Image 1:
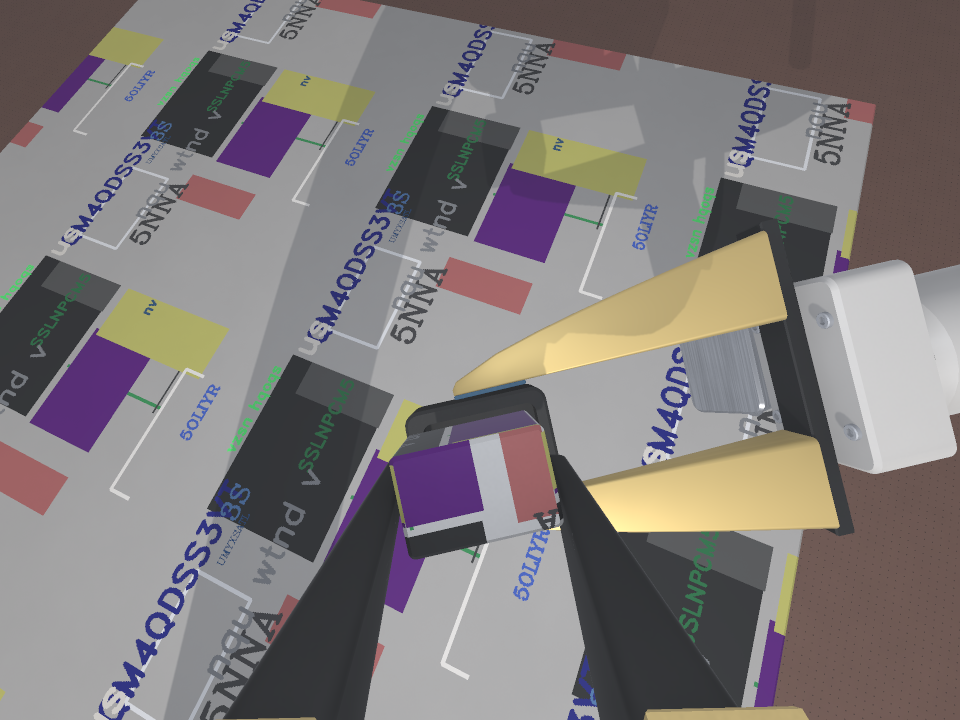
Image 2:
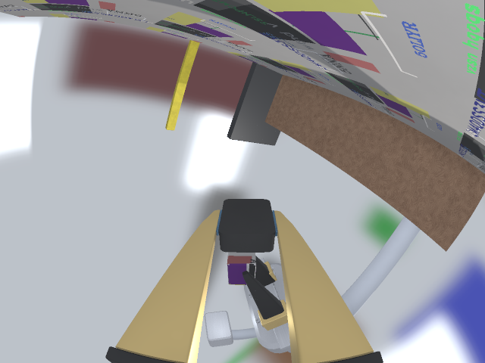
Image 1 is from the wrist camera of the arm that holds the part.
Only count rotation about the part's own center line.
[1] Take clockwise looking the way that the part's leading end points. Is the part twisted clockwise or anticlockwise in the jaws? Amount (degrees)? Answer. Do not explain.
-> Anticlockwise, 11°
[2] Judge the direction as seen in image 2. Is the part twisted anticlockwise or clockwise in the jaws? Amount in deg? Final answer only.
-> Clockwise, 11°
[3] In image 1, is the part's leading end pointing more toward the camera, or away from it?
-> Away
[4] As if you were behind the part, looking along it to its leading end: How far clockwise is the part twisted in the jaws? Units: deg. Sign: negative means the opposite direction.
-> -11
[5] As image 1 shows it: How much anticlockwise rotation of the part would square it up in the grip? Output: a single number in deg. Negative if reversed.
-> -11
